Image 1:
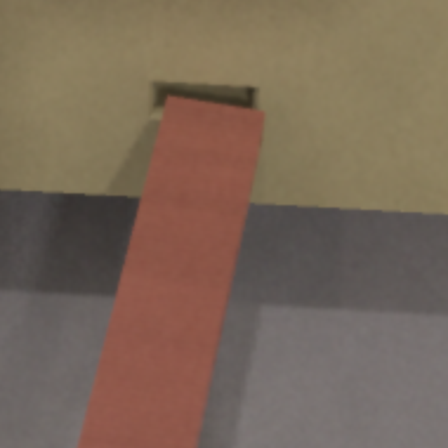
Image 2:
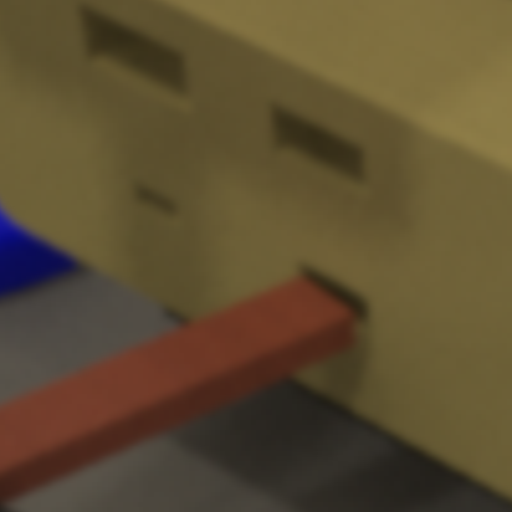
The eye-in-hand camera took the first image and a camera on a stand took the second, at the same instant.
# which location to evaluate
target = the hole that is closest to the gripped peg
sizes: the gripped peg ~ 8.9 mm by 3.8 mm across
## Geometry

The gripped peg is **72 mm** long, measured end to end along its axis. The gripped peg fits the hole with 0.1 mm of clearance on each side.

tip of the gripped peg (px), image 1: x=215, y=117
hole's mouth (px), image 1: x=202, y=103
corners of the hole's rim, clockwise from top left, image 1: x=152, y=84, x=254, y=90, x=251, y=121, x=152, y=116
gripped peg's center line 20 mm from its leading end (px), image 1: x=174, y=296
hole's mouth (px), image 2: x=333, y=298
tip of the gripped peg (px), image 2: x=330, y=309
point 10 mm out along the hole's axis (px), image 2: x=259, y=343
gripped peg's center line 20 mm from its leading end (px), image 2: x=159, y=385
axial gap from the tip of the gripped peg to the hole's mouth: 1.6 mm
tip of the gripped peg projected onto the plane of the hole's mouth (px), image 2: x=342, y=302
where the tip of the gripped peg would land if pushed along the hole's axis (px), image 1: x=216, y=103
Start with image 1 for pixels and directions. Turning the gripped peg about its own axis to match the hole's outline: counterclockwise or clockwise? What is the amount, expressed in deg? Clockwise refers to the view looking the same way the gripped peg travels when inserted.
0.0°
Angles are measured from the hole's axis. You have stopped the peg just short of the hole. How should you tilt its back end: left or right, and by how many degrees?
Right, 7.8°
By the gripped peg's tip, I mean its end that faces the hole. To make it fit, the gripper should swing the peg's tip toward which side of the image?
Left
